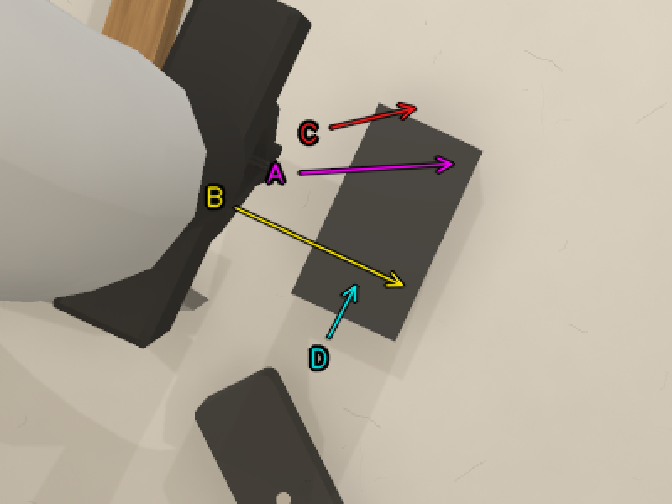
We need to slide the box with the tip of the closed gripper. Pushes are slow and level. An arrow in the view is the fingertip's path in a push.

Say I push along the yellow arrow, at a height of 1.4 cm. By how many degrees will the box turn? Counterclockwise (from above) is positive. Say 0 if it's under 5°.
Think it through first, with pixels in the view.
The push goes from (235, 207) to (401, 284).
In the view, it goes mostly right.
The center of mass is at (389, 217).
The push's line passes below the center of mass.
Pushing right, below the center of mass, turns it counterclockwise.
Answer: 49
